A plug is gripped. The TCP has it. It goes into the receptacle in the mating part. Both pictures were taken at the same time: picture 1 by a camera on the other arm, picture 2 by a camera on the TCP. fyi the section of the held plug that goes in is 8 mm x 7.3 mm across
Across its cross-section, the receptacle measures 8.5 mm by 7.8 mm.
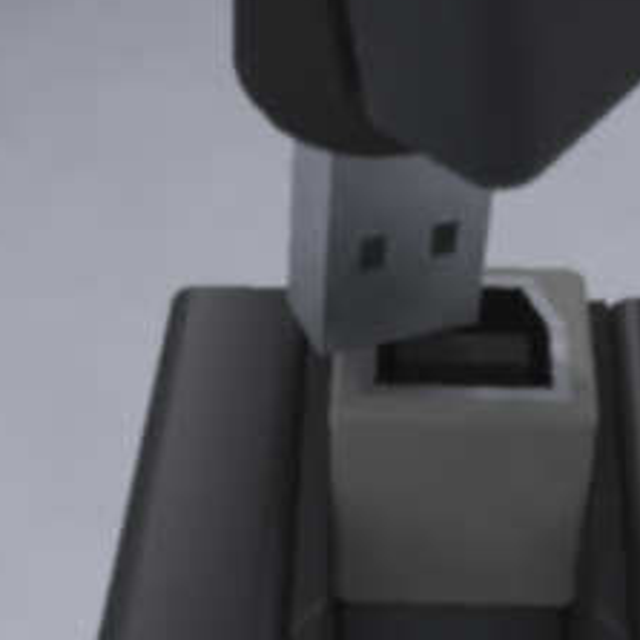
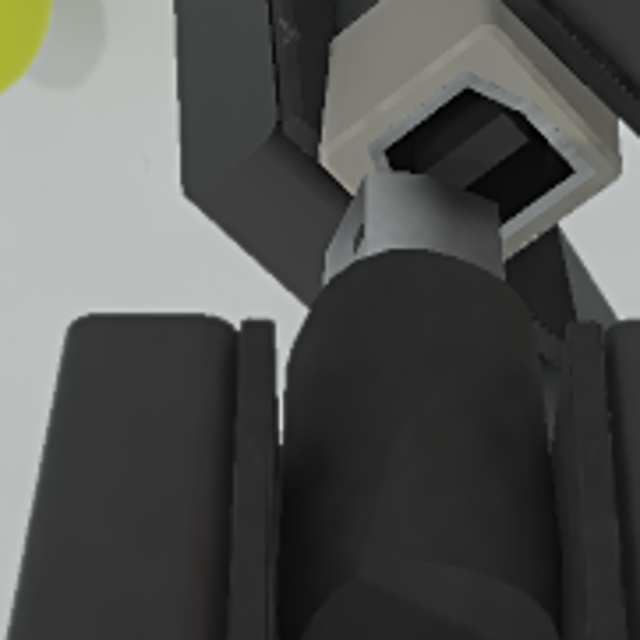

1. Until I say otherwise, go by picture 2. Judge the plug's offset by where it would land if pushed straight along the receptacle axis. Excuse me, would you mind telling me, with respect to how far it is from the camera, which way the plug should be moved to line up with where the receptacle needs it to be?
Nearer the camera
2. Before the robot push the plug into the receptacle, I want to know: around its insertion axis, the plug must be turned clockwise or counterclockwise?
Clockwise
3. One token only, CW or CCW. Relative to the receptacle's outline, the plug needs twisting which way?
CW
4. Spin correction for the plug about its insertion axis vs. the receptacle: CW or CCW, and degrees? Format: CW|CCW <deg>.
CW 24.2
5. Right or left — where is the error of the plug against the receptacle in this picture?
Left
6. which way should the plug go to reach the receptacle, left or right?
right
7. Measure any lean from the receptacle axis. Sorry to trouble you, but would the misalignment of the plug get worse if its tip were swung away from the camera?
Yes
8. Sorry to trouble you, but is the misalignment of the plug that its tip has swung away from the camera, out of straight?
Yes
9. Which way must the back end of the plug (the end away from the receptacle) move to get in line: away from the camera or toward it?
Away from the camera
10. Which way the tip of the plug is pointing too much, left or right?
It points too much to the left.
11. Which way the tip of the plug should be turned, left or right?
It should be turned to the right.
